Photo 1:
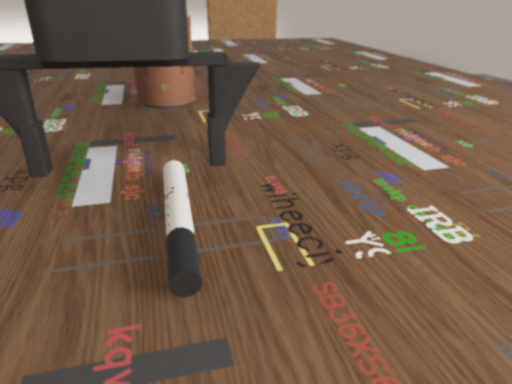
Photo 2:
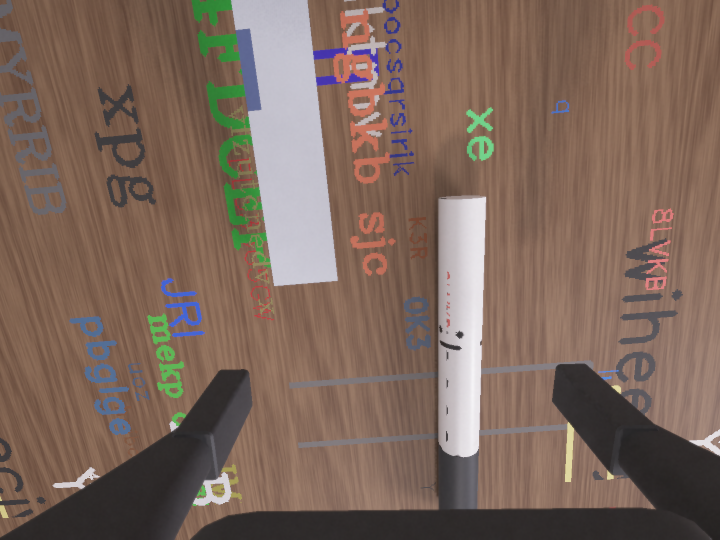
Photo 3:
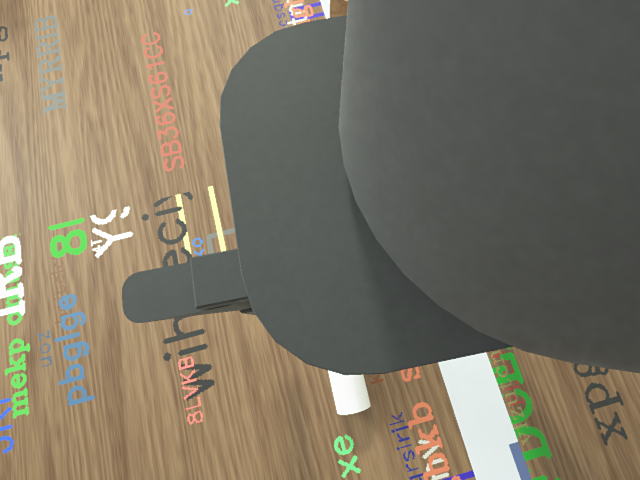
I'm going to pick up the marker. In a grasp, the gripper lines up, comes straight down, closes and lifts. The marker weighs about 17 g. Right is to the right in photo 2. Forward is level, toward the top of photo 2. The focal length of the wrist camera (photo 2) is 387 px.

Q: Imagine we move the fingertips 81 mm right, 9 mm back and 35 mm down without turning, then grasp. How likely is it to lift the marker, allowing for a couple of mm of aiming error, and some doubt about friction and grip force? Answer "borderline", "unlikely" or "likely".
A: unlikely

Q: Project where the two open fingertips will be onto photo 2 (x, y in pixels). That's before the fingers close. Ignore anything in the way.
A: (475, 361) and (711, 357)

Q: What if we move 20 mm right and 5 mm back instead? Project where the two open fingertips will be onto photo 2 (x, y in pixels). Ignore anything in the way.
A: (315, 401) and (615, 397)

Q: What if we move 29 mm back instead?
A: (257, 466) and (542, 463)
